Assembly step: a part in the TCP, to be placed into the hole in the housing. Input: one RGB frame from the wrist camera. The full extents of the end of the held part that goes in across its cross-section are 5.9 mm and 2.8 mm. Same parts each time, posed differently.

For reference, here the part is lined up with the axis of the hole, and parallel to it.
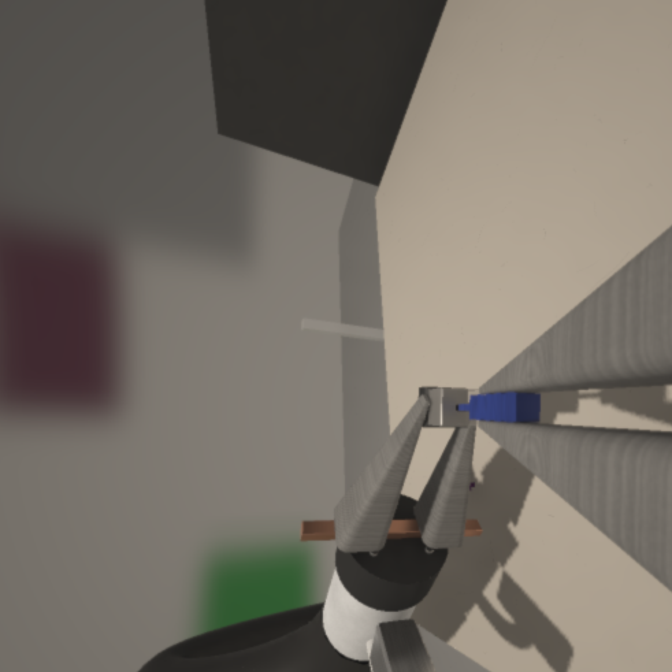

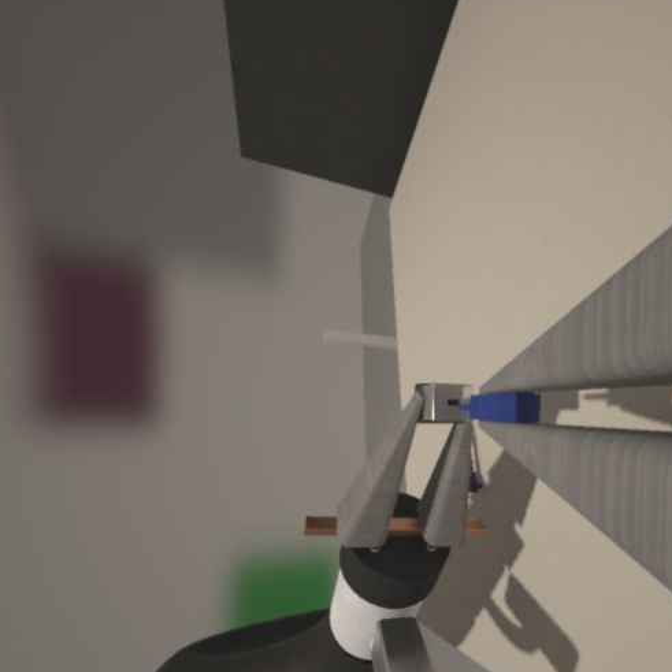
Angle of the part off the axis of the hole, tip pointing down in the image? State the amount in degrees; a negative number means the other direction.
-2

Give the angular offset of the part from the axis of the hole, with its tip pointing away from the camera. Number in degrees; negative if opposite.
-4

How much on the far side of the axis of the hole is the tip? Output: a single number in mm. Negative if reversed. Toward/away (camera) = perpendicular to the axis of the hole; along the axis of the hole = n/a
2

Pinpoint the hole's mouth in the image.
[454, 402]

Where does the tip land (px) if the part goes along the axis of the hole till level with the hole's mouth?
[459, 407]

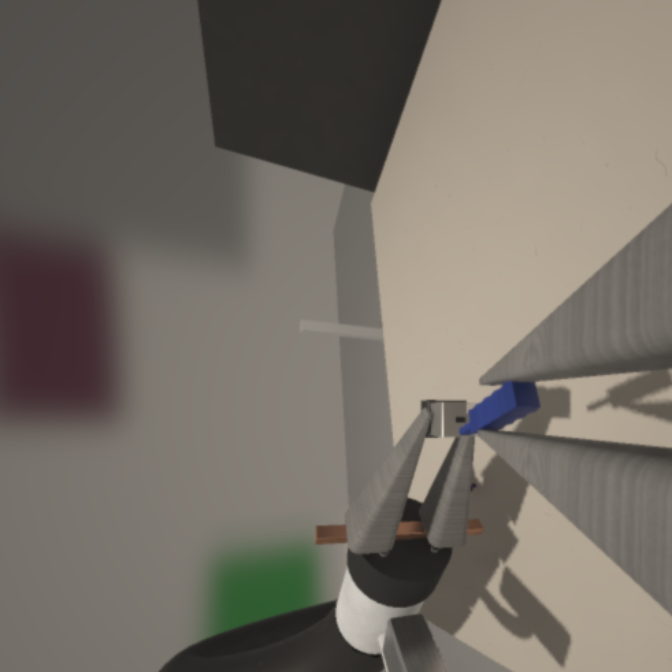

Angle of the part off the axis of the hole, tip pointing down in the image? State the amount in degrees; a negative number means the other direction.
20

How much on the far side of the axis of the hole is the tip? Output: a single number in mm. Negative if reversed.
-5

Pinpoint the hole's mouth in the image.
[461, 419]

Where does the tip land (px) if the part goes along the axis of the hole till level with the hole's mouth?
[450, 429]
